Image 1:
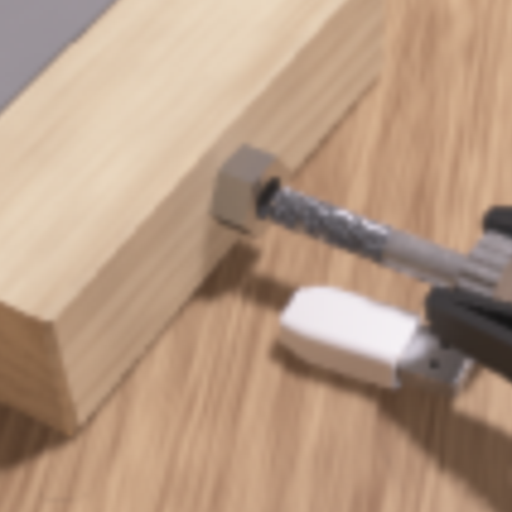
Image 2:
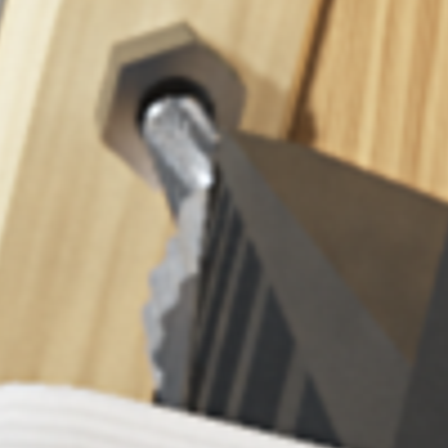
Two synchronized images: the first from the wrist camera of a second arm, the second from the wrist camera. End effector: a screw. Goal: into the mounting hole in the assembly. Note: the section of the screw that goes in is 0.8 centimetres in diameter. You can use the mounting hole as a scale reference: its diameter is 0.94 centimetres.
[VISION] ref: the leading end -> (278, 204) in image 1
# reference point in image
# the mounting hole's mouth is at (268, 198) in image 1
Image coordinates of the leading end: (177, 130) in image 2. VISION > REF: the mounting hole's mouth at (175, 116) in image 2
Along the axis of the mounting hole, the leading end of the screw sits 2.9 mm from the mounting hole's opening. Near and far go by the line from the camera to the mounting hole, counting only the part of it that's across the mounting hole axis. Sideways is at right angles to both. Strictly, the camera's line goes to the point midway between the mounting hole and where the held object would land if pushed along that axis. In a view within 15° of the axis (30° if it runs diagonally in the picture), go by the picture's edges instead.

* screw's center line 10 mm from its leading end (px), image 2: (191, 163)
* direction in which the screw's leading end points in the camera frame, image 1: [-0.89, -0.34, 0.30]
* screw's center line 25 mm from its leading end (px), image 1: (390, 247)
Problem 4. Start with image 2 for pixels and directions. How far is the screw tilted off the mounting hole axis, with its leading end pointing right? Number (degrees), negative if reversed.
0
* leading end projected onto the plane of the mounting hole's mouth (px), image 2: (173, 122)
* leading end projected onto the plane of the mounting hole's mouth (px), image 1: (266, 200)
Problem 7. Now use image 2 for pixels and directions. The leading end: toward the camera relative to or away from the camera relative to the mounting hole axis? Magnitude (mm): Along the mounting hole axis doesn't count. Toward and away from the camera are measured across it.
away, 1 mm
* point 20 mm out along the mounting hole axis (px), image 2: (204, 184)
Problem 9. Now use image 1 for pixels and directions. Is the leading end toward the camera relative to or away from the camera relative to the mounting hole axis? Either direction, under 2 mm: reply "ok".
ok
